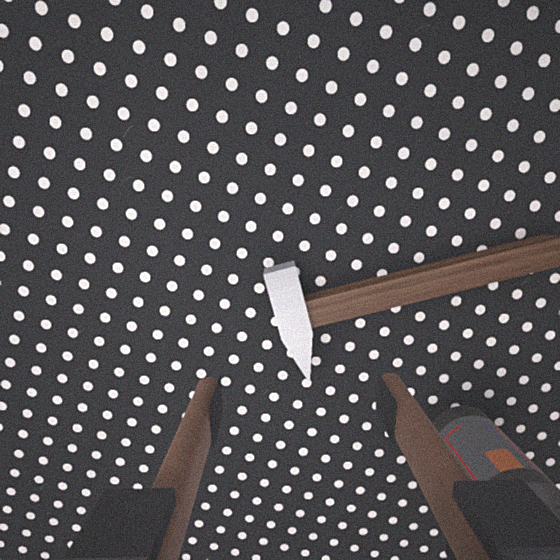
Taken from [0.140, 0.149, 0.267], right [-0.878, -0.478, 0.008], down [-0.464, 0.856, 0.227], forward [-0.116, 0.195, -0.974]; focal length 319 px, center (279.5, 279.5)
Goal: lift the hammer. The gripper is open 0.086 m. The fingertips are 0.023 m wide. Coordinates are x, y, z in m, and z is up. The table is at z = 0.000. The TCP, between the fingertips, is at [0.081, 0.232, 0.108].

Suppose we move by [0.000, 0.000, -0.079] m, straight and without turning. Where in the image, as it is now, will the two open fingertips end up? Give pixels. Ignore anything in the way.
[238, 337] and [346, 335]

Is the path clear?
Yes.
